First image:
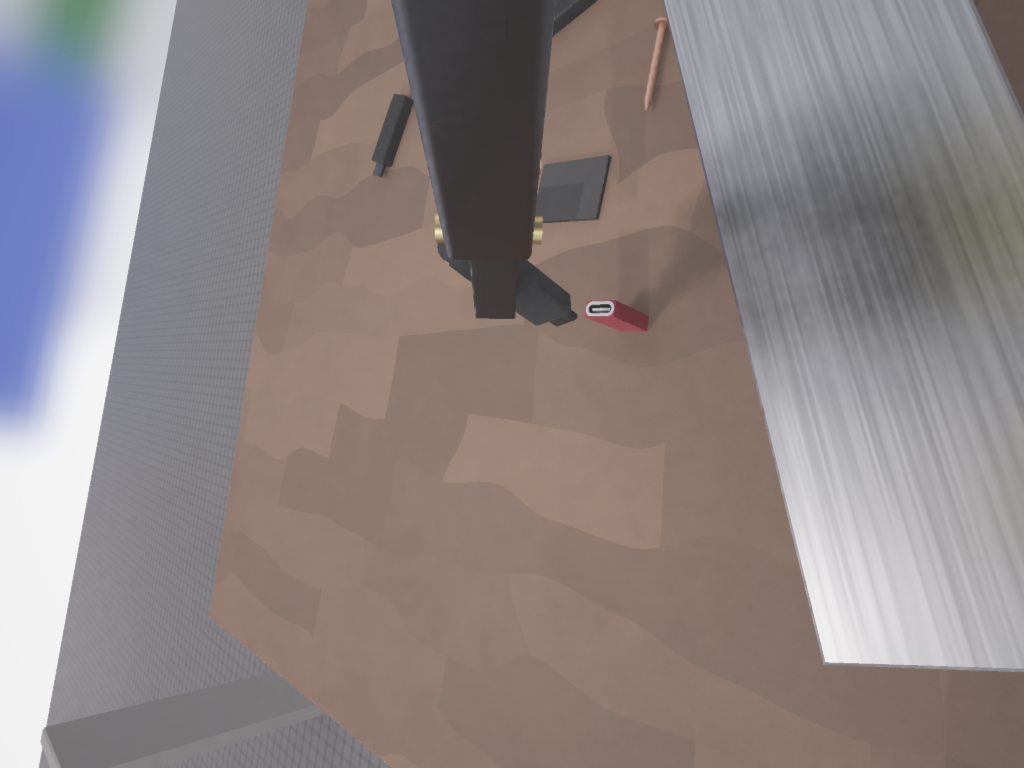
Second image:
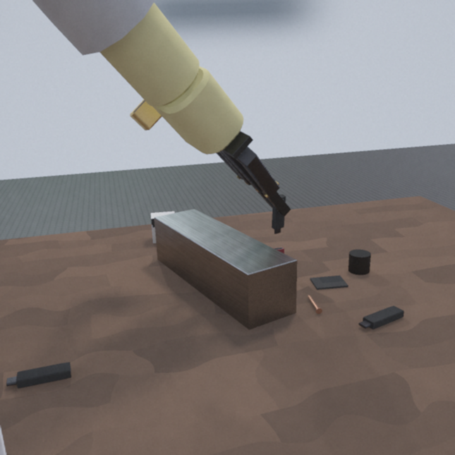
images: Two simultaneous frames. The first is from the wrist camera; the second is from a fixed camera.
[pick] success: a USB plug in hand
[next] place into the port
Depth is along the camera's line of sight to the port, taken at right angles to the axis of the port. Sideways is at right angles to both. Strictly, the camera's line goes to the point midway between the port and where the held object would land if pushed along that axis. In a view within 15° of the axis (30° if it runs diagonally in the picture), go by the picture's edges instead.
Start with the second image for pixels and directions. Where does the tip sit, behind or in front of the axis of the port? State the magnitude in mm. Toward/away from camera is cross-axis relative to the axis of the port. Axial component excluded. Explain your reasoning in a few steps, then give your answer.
The second image: tip at (277, 233), port at (278, 248)
The first image: tip at (566, 320), port at (599, 308)
Let g be the gap along the axis, d the offset away from the second image's camera, and s the offset to the right in the second image
s ≈ -1.3 mm
In the second image it looks 16.6 mm out along the axis: 0.93 g + 0.37 d = 16.6
In the first image it looks 7.0 mm across the axis (down is positive): 1.0 d + 0.05 s = 7.0
Solving: g = 15.0 mm, d = 7.1 mm
=> Behind, 7.1 mm
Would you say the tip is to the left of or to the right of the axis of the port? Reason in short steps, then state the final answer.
Tip at (277, 233), port at (278, 248)
Gap along the axis ≈ 15.1 mm
Pushed straight in, it lands at (277, 246)
Its miss has a component of 1.2 px to the left
Scale that way ≈ 0.93 px/mm
Offset = 1.2 / 0.93 = 1.3 mm
=> Left
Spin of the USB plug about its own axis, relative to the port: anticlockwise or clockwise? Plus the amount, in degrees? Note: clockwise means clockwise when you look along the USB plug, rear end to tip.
Anticlockwise, 19°
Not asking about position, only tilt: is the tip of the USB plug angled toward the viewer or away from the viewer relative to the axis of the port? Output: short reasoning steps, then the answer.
If it were straight, the USB plug would be seen about 70° from end-on
It's seen about 60° from end-on
Its rear end leans 70 - 60 = 10° toward the viewer, so its tip points away from the viewer
=> Away
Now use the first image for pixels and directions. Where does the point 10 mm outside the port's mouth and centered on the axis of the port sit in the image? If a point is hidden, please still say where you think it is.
(581, 300)
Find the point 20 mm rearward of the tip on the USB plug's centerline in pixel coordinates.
(526, 290)
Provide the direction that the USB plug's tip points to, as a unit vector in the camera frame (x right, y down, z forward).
[0.62, 0.32, 0.72]
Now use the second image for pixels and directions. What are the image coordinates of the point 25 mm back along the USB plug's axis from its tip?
(278, 212)
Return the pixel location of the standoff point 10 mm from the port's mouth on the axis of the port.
(278, 239)
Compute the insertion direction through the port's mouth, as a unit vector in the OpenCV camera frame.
[0.03, 0.94, 0.33]
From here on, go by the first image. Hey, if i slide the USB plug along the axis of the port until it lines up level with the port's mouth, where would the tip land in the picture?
(594, 330)
